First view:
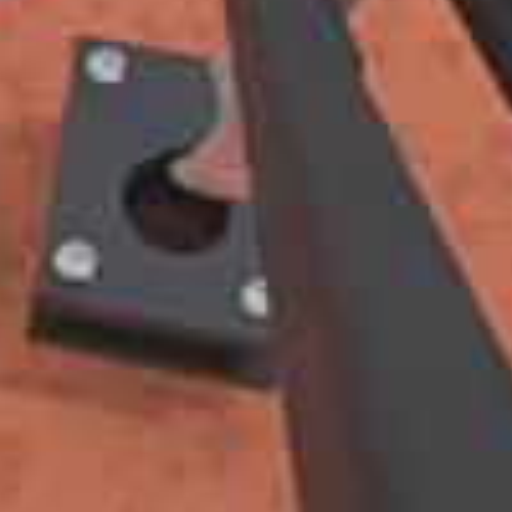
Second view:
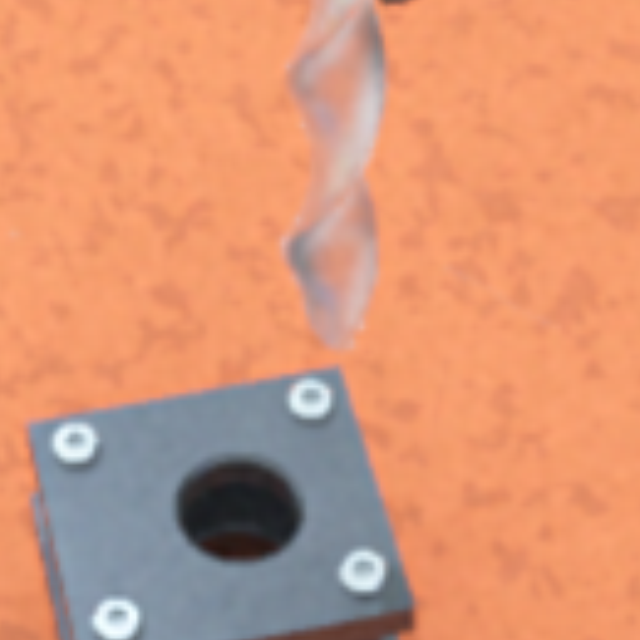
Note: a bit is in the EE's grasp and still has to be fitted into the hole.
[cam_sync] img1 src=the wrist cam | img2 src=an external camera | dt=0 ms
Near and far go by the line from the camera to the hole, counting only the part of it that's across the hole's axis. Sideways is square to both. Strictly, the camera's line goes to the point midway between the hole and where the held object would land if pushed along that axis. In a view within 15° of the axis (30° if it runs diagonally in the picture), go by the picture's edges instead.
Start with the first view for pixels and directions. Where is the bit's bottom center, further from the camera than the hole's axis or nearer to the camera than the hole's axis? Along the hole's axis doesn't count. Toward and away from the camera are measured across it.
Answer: nearer
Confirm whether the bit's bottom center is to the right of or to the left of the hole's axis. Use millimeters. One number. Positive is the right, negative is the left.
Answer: 4
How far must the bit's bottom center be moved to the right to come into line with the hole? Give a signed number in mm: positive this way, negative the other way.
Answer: -4
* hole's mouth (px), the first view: (178, 199)
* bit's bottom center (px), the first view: (217, 176)
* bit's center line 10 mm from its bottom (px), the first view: (231, 143)
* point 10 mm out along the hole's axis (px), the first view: (187, 172)
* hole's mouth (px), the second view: (239, 507)
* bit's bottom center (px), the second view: (328, 314)
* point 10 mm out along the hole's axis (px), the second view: (241, 461)
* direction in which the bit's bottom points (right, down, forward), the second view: [0.00, 0.77, 0.64]
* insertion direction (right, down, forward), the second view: [-0.01, 0.75, 0.66]
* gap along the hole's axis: 35 mm
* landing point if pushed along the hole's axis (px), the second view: (318, 480)
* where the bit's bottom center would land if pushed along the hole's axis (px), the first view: (182, 273)
